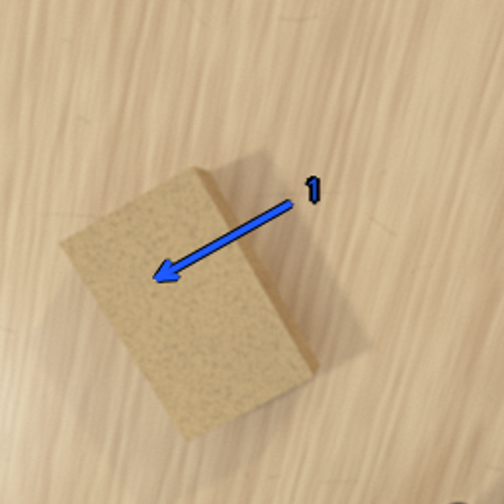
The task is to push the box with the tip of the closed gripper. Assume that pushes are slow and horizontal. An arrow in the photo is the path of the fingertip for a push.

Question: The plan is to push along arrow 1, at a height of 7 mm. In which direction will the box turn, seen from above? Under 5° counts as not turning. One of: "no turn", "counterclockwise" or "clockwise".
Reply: counterclockwise
